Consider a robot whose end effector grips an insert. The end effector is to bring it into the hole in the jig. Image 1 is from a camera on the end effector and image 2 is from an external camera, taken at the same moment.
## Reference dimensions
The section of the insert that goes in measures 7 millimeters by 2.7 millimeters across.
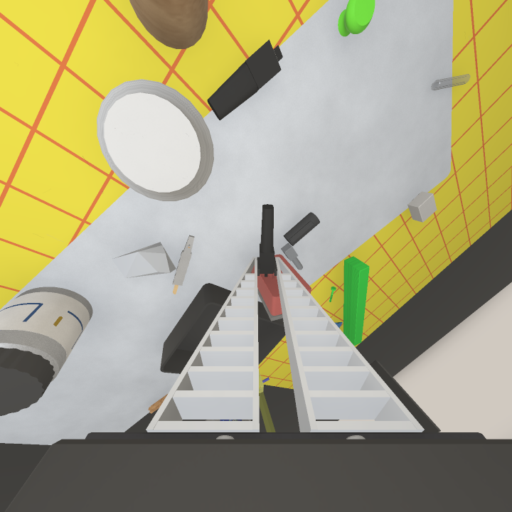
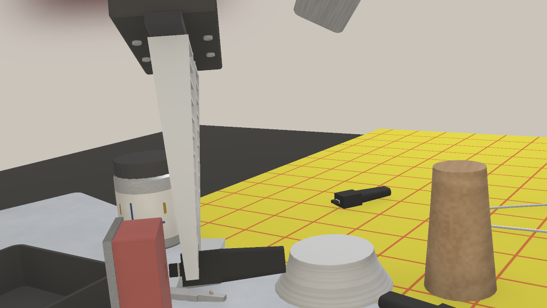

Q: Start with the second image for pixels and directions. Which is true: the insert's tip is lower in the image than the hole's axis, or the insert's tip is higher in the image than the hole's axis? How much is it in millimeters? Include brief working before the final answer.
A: Tip at (169, 270), hole at (165, 272)
Gap along the axis ≈ 1.2 mm
Pushed straight in, it lands at (167, 270)
Its miss has a component of 1.1 px up in the image
Scale that way ≈ 1.94 px/mm
Offset = 1.1 / 1.94 = 0.6 mm
=> Higher, 0.6 mm
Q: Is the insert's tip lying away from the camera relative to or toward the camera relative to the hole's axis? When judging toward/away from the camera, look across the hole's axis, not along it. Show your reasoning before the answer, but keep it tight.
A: The second image: tip at (169, 270), hole at (165, 272)
The first image: tip at (265, 274), hole at (271, 275)
Let g be the gap along the axis, d the offset away from the second image's camera, and s the offset downward in the second image
s ≈ -0.6 mm
In the second image it looks 1.8 mm out along the axis: 0.99 g + 0.12 d = 1.8
In the first image it looks -5.3 mm across the axis (right is positive): -1.0 d - 0.02 s = -5.3
Solving: g = 1.2 mm, d = 5.3 mm
=> Away
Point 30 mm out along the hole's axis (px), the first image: (273, 246)
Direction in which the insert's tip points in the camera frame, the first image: [0.00, 0.87, 0.49]
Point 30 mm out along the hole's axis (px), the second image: (223, 266)
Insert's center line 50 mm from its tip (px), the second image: (263, 261)
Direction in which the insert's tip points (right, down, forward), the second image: [-0.99, 0.09, -0.07]
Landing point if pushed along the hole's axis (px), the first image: (265, 275)
